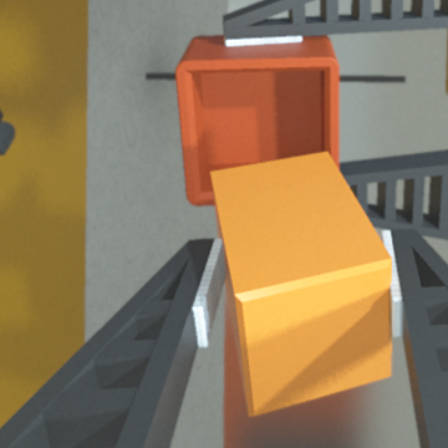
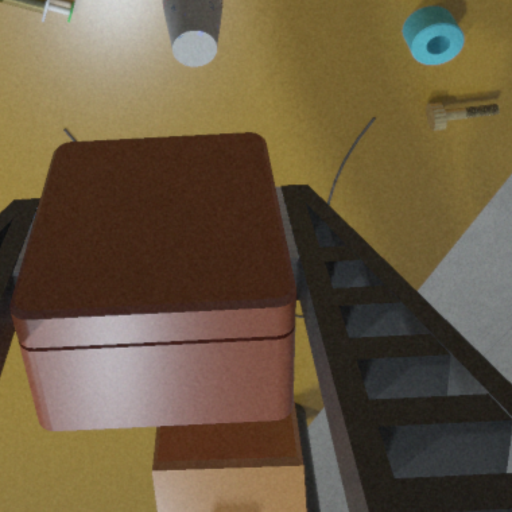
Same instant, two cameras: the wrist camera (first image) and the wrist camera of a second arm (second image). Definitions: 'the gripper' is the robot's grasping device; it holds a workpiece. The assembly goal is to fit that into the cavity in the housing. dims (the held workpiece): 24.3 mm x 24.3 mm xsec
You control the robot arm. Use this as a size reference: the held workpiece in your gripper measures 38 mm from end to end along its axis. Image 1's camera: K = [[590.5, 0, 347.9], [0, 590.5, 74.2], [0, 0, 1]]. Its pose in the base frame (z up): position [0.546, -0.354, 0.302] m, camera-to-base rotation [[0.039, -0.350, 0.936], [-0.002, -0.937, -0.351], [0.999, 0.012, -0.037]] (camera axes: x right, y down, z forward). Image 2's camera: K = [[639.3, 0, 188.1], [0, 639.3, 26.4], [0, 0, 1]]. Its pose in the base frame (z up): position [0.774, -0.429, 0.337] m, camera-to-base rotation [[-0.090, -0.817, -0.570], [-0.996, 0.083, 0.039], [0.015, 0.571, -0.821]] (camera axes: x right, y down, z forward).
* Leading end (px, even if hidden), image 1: [273, 209]
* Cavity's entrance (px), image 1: [261, 134]
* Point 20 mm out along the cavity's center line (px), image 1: [258, 174]
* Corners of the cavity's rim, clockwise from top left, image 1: [190, 75], [325, 71], [325, 188], [200, 194]
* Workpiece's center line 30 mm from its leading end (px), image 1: [307, 305]
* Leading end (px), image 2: [225, 401]
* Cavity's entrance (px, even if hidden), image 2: [167, 316]
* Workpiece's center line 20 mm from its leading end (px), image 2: [234, 488]
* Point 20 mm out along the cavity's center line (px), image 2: [174, 392]
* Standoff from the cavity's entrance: 18.9 mm
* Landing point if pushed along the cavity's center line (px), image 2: [222, 328]
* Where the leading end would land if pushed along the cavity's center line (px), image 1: [274, 168]
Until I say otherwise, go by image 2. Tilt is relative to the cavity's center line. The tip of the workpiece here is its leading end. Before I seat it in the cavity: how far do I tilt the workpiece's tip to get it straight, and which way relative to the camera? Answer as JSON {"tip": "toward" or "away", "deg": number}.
{"tip": "toward", "deg": 11.3}
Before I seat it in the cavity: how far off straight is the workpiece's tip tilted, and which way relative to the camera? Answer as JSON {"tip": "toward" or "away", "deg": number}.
{"tip": "away", "deg": 11.3}
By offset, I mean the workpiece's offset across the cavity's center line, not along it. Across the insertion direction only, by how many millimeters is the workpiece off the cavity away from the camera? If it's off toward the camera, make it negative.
-3.2 mm
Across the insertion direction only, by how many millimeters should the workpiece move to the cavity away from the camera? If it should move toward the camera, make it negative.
+3.2 mm
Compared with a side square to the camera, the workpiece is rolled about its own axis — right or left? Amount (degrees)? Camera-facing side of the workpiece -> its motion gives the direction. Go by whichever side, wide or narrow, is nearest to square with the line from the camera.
Left, 3.6 deg
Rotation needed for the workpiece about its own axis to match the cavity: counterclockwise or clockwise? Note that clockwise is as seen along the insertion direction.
Clockwise
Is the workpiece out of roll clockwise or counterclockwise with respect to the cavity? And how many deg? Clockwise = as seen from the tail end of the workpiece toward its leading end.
Counterclockwise, 2.3 deg
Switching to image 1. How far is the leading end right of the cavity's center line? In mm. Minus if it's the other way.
3.4
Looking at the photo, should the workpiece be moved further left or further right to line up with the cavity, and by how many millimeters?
Further left, 3.4 mm
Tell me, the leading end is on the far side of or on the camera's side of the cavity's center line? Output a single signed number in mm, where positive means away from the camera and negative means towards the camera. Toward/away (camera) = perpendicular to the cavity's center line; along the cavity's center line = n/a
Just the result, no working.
8.9
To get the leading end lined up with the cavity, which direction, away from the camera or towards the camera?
Towards
